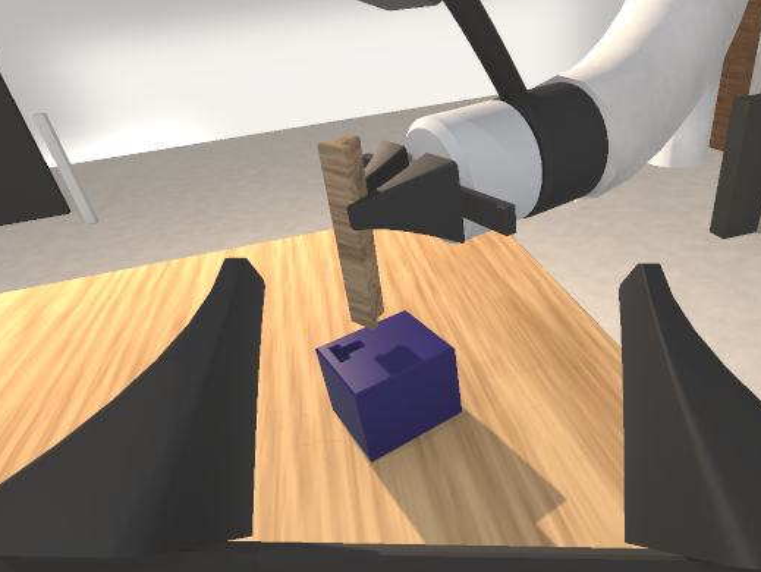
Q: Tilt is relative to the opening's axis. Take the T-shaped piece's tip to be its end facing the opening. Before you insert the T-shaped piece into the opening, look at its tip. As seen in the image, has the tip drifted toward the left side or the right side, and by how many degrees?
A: The left side, 2 degrees
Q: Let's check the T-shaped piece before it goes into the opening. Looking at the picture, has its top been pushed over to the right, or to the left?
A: Right
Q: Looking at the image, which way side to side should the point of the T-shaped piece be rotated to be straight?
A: Right
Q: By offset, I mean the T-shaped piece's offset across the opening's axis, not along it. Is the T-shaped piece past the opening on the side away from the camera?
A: Yes
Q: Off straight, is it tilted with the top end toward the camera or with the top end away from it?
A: Top toward
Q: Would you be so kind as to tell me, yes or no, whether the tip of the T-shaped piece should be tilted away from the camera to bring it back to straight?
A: No
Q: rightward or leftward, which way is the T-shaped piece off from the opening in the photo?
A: rightward
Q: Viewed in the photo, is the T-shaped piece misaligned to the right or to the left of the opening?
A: Right
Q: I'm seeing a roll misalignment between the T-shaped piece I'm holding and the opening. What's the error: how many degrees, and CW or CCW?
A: 23° CCW
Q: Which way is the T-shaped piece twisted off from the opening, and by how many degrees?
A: Counterclockwise, 23°
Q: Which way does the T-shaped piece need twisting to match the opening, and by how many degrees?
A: Clockwise, 23°
